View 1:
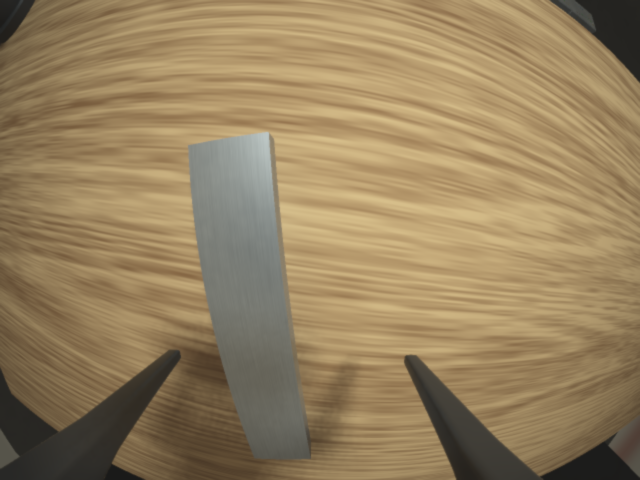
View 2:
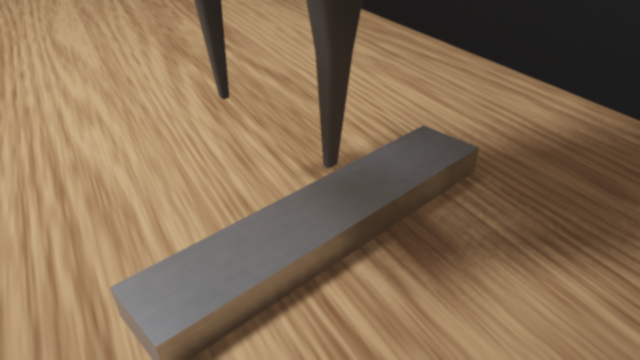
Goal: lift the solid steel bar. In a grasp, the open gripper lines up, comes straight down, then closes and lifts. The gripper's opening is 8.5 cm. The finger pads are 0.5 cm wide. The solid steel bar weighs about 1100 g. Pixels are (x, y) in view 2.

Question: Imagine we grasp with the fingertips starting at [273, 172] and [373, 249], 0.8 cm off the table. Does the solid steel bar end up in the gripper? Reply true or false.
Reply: true
